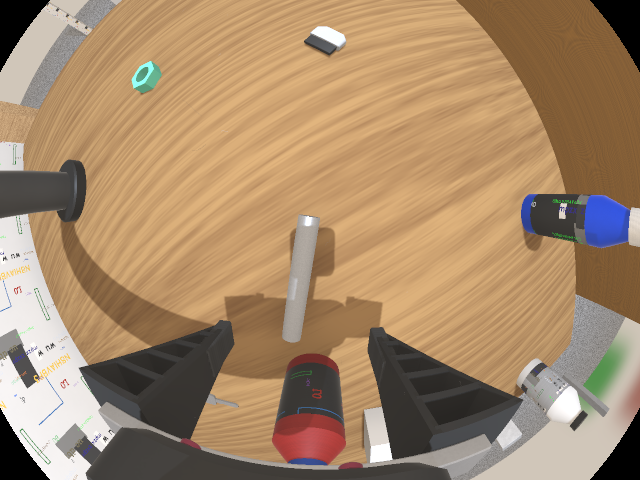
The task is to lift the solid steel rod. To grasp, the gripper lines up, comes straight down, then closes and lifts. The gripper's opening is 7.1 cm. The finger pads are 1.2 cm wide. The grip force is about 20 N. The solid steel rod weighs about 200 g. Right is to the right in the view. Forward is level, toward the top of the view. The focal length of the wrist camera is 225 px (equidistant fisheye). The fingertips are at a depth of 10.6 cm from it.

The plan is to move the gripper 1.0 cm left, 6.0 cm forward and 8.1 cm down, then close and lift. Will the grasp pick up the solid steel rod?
Yes.

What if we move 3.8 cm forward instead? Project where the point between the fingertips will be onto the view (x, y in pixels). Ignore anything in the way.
(296, 267)

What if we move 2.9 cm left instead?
(244, 335)

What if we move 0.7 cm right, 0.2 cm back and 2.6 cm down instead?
(314, 318)

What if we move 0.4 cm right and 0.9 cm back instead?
(307, 352)

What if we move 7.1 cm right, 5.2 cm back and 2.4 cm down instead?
(402, 374)

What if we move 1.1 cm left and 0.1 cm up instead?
(277, 338)

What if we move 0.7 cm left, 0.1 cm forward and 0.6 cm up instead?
(283, 342)
